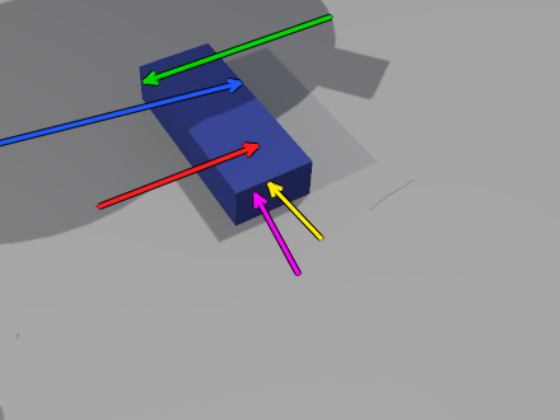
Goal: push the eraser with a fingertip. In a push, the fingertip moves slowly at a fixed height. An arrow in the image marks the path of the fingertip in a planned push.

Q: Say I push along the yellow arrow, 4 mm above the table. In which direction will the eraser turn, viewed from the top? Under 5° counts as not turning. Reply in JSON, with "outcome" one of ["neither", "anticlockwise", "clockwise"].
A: {"outcome": "neither"}
